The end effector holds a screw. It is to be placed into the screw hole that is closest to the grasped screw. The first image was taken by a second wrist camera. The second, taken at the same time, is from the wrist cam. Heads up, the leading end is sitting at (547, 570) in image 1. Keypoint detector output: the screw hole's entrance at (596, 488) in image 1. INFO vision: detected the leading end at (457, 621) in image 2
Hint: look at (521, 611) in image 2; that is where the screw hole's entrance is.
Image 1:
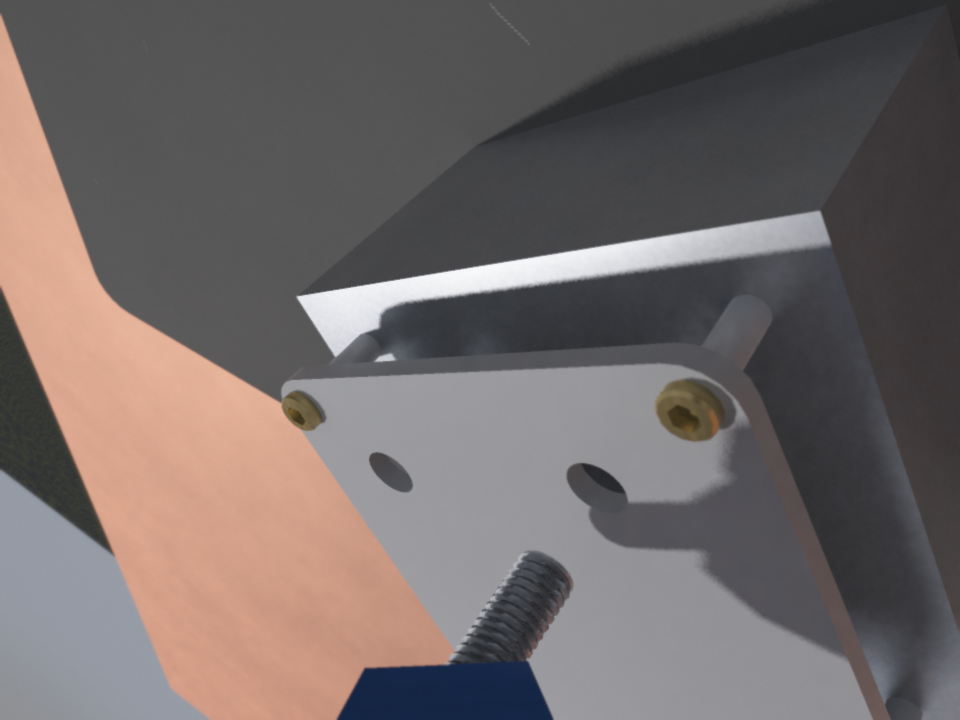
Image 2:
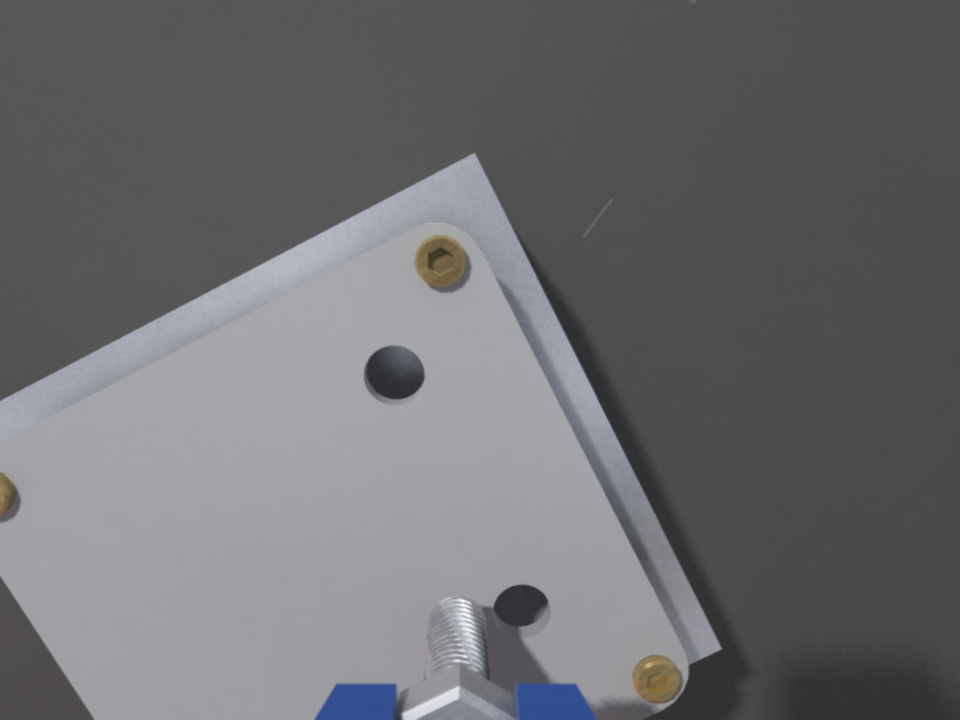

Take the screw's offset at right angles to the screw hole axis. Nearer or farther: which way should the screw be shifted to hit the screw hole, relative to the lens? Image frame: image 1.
Nearer
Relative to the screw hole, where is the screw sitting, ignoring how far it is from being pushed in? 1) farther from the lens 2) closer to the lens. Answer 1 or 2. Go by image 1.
1
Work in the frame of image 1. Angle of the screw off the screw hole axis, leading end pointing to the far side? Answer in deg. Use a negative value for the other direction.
0
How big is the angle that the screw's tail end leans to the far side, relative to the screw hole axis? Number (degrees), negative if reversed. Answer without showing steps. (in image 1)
0
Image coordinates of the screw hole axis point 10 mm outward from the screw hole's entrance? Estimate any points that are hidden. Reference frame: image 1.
(556, 548)
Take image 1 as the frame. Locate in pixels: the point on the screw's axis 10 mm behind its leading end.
(506, 633)
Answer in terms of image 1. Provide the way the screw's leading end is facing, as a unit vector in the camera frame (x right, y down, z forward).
[0.54, -0.60, 0.59]
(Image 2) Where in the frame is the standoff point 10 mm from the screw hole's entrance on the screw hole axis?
(527, 646)
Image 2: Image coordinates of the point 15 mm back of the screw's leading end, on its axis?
(456, 681)
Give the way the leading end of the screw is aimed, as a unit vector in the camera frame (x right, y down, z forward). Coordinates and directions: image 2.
[-0.02, -0.17, 0.98]
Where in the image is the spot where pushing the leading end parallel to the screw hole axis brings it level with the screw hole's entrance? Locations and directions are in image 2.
(457, 595)
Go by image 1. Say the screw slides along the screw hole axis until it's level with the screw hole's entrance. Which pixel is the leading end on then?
(577, 525)
